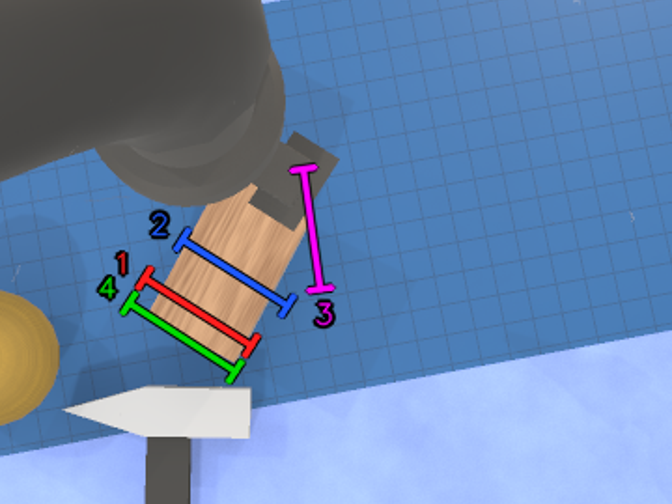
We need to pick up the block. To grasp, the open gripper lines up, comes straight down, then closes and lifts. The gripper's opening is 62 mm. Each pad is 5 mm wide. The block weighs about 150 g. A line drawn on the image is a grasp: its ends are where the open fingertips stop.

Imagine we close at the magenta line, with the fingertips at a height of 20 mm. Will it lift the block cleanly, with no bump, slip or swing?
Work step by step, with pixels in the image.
Open fingertips: (303, 169) and (320, 289)
Way in: clear.
The fingers overlap it by 50 mm from their tips.
They meet a corner or a slope.
That's too steep for friction to hold.
Answer: No
